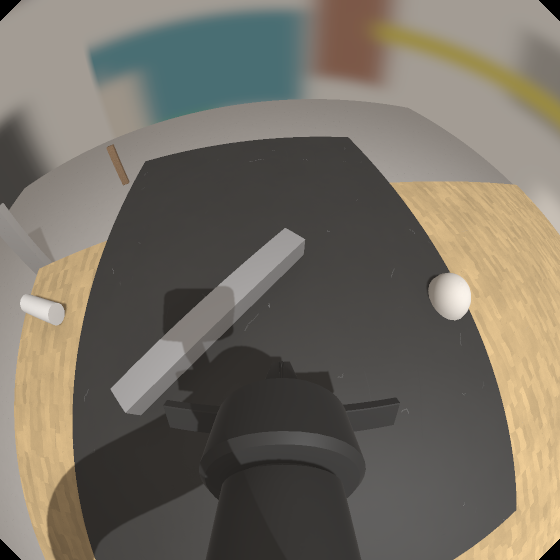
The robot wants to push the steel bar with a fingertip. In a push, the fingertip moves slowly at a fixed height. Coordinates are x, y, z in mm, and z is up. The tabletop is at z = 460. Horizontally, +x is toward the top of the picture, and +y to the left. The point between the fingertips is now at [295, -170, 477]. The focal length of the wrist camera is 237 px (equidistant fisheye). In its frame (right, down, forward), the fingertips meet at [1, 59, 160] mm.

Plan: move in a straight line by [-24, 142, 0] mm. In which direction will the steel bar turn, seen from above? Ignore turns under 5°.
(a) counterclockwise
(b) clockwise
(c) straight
b

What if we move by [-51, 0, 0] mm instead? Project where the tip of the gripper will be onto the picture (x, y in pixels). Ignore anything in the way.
[281, 435]

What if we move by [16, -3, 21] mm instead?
[286, 332]

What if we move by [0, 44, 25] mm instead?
[210, 352]

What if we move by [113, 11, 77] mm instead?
[265, 171]
